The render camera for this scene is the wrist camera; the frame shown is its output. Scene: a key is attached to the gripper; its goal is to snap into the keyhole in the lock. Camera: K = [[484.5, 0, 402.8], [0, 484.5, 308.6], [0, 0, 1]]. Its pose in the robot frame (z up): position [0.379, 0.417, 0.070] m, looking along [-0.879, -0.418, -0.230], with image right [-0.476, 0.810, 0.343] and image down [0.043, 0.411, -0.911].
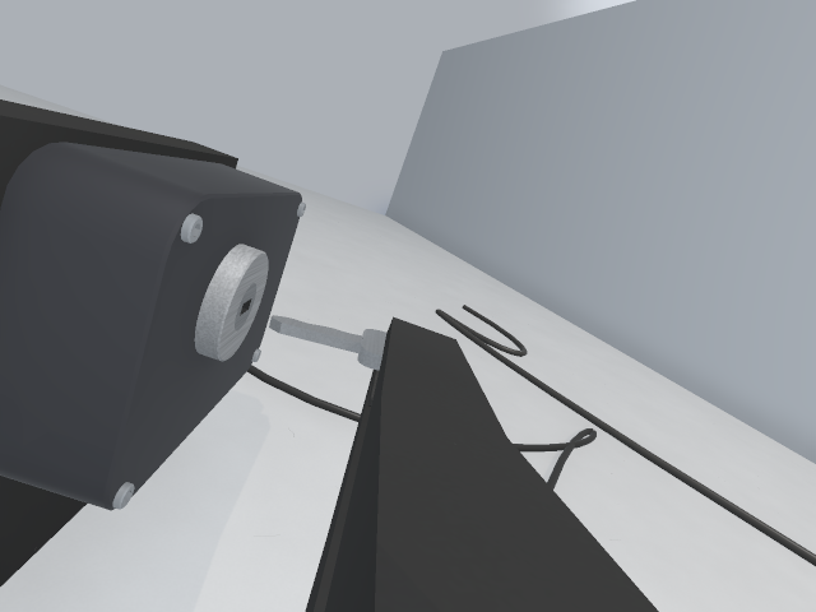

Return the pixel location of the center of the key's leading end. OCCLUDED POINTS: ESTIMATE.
(270, 321)
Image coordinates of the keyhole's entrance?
(245, 306)
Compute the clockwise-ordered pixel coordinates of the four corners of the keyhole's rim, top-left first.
(242, 303), (252, 297), (248, 309), (239, 316)
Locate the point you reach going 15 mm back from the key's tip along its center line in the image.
(331, 336)
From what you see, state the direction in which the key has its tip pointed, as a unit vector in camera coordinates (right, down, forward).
[-0.96, -0.26, -0.09]
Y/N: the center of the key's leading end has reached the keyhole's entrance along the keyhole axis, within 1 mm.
no
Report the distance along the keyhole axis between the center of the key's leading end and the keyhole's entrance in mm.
6 mm
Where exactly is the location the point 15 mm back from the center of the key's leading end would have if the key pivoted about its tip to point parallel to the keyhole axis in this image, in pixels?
(329, 342)
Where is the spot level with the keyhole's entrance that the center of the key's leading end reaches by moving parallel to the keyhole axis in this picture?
(246, 312)
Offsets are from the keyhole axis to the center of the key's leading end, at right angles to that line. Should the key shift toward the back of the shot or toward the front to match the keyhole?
Toward the front
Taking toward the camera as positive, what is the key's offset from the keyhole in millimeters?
-3 mm
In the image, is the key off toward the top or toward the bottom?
Bottom
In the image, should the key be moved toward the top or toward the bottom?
Top
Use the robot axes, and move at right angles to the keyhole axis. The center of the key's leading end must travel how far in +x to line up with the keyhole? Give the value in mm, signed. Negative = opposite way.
2
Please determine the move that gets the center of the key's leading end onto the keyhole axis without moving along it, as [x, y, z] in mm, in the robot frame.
[1.7, 1.0, 2.0]
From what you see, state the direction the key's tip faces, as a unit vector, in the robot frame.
[0.53, -0.85, -0.07]
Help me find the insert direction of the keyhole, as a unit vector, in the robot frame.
[0.49, -0.87, 0.00]
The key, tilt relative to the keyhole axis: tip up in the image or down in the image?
down
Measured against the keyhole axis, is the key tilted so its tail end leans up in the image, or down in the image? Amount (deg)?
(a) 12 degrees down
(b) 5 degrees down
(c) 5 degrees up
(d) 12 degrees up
c
